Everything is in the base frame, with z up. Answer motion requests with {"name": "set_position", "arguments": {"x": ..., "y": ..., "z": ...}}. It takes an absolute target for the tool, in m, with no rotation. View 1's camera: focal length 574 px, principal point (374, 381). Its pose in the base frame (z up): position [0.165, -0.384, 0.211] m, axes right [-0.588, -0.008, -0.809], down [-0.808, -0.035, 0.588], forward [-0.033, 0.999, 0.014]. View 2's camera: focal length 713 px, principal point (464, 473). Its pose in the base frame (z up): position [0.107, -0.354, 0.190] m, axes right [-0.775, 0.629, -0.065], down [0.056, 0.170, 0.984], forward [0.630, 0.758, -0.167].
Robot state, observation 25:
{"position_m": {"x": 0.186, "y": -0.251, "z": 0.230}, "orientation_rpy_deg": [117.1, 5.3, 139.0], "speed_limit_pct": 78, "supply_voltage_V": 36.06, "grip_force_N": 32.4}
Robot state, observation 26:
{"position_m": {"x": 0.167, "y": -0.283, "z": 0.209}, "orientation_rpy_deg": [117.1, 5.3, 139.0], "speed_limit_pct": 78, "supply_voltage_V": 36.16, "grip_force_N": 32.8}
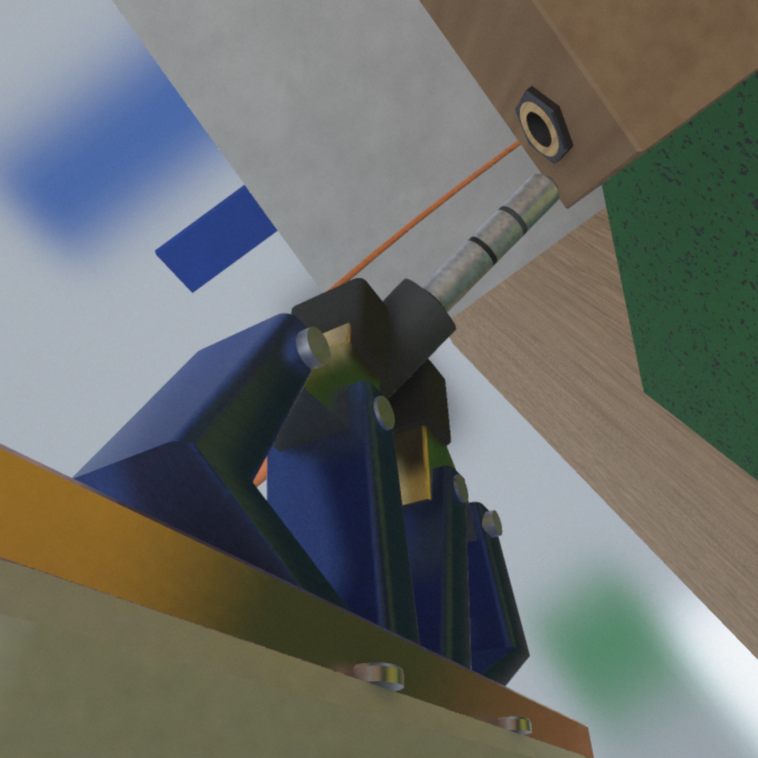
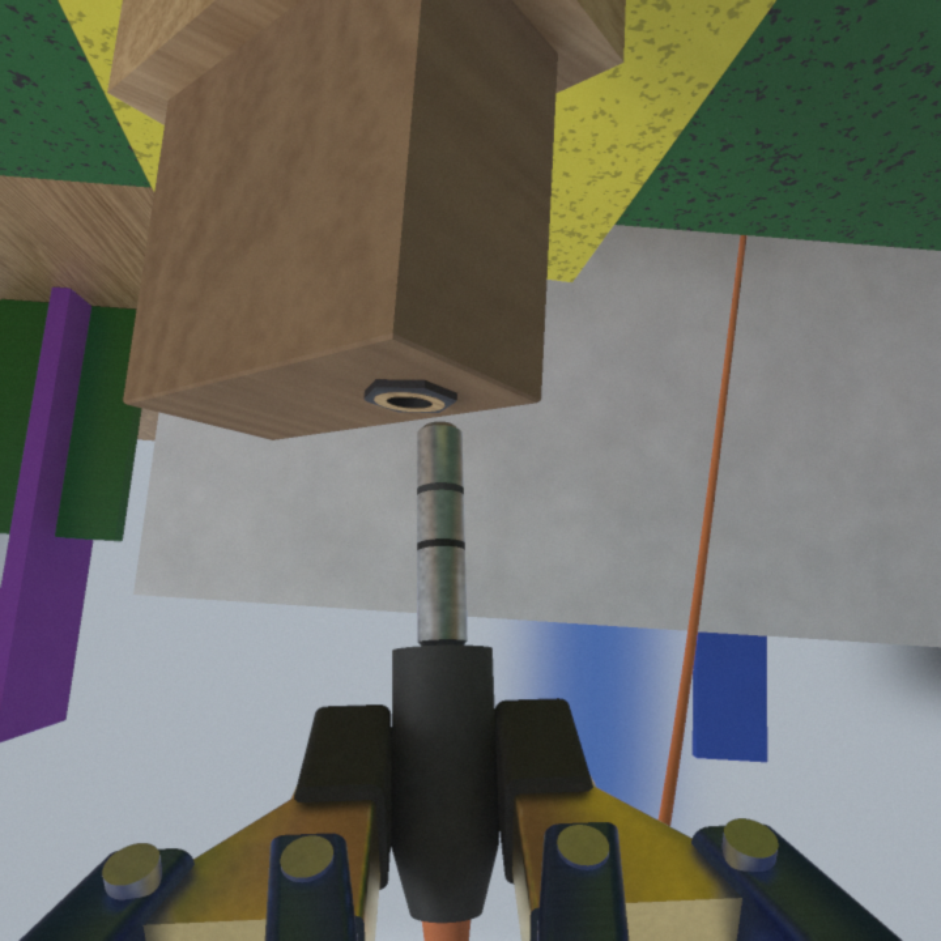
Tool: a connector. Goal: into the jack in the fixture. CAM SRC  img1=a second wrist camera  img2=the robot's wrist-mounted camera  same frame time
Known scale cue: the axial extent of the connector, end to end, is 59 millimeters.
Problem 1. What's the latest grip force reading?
32.8 N
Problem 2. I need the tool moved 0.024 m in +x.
{"name": "set_position", "arguments": {"x": 0.191, "y": -0.283, "z": 0.209}}
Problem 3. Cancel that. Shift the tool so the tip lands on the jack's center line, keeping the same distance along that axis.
{"name": "set_position", "arguments": {"x": 0.176, "y": -0.280, "z": 0.209}}
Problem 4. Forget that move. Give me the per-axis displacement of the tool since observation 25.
{"x": -0.019, "y": -0.032, "z": -0.021}
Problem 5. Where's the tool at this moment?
{"x": 0.167, "y": -0.283, "z": 0.209}
